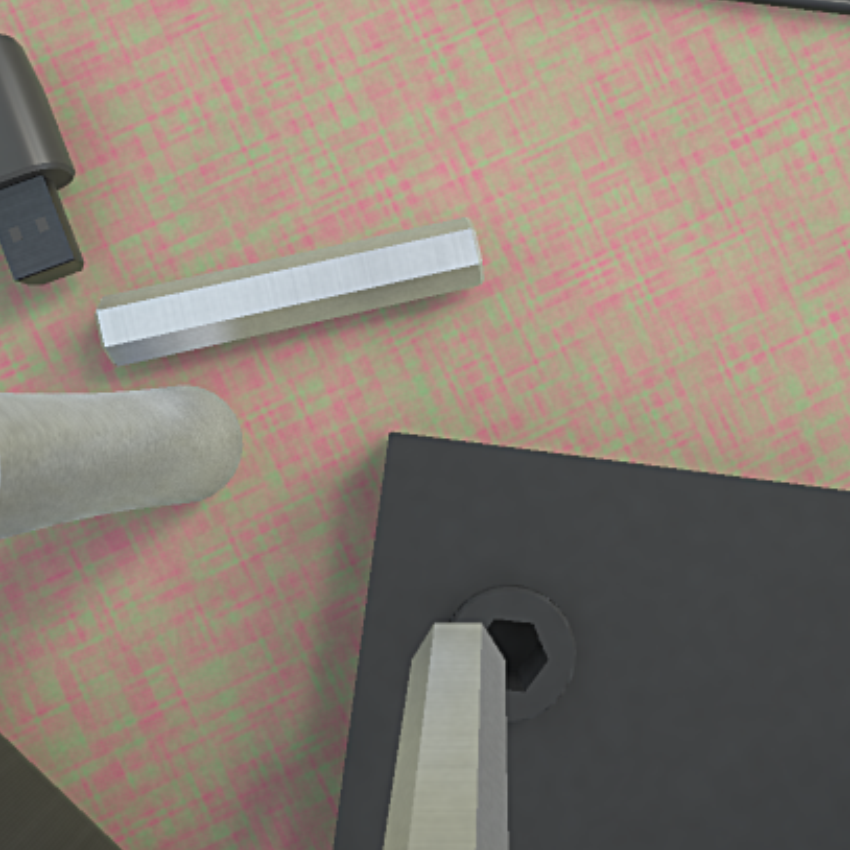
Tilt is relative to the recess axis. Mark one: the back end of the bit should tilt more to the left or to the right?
right
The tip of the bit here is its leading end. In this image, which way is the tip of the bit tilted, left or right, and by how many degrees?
Right, 3 degrees
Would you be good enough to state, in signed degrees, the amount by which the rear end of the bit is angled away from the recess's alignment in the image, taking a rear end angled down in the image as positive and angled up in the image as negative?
+16°
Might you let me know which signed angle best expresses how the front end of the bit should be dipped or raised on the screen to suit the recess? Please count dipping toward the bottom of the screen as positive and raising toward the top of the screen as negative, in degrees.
+16°
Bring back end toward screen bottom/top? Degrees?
Toward screen top, 16°
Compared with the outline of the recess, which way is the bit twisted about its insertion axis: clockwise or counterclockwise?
It's twisted counterclockwise.
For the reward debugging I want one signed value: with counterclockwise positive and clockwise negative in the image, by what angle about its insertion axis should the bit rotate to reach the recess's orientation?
-8°
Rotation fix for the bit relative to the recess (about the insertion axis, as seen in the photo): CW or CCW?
CW
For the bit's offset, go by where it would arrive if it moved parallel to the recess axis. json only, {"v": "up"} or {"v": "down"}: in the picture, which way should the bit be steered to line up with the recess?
{"v": "down"}
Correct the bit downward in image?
Yes
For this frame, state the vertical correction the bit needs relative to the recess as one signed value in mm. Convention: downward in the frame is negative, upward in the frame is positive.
-4.6 mm
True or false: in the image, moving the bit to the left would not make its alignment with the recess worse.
False
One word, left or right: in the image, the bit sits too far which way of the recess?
left
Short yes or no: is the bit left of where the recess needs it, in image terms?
Yes
